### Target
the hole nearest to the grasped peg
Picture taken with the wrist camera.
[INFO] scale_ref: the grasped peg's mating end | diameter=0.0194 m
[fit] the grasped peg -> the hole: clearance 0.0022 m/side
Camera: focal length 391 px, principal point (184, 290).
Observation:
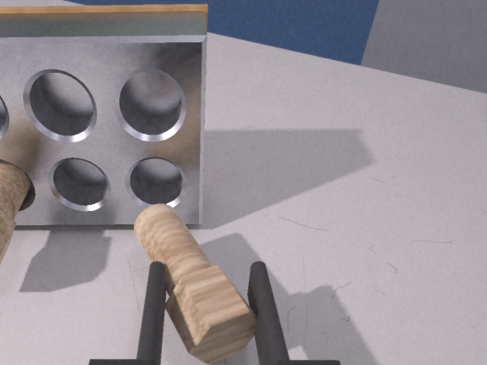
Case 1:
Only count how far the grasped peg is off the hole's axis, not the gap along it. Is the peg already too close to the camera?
No
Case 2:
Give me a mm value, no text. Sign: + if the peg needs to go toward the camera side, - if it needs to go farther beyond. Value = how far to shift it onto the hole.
5
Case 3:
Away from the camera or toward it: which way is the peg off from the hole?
away
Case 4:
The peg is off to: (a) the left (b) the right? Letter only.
b
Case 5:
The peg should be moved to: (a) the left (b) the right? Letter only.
a
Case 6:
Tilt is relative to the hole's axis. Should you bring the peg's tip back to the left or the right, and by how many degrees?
The right, 24°
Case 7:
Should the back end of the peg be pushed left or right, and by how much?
Left, 24°
